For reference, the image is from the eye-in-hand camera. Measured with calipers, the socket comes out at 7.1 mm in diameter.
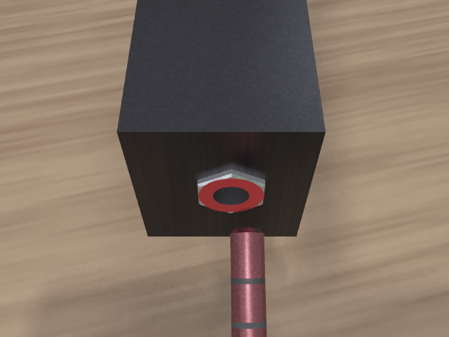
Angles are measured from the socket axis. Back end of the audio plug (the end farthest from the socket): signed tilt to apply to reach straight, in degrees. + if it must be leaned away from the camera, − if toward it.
-21.6°
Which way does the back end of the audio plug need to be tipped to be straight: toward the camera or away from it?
The back end needs to be tipped toward the camera.
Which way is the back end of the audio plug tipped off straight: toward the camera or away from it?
The back end is tipped away from the camera.
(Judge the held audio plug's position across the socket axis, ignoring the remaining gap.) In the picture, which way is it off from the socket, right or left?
right
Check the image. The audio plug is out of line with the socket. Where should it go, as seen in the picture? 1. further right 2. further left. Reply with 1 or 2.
2
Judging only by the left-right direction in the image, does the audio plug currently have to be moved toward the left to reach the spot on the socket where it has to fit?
Yes
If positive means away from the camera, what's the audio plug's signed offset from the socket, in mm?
+1.2 mm
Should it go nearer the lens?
Yes
